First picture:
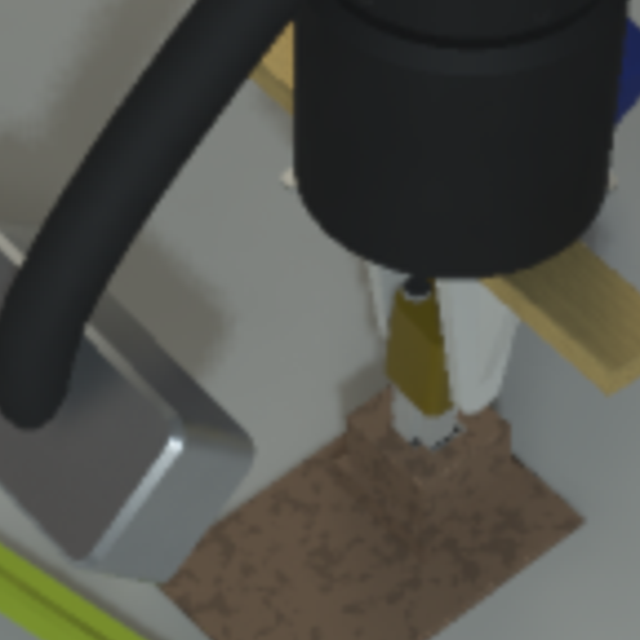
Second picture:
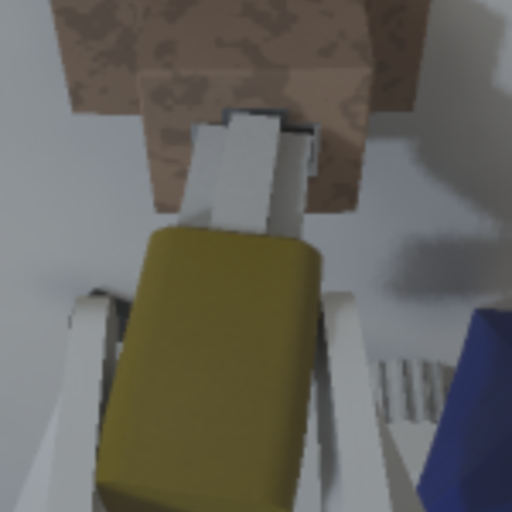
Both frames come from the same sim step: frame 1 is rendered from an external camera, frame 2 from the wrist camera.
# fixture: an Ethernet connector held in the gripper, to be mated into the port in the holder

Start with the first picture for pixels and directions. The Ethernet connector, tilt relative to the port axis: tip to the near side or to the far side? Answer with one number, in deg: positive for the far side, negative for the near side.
4
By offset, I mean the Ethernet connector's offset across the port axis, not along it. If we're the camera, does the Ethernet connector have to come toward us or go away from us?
away from us
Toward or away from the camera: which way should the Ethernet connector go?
Away from the camera
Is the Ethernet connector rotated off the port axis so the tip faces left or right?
left
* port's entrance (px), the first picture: [428, 419]
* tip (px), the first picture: [422, 420]
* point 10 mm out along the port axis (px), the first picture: [427, 389]
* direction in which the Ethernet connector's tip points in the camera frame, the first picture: [-0.08, 0.41, 0.91]
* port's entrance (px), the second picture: [255, 150]
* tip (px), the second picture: [255, 148]
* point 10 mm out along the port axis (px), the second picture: [255, 224]
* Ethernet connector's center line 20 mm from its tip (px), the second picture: [228, 311]
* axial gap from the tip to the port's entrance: 1.1 mm
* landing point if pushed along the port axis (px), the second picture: [255, 140]
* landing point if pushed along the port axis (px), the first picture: [422, 424]
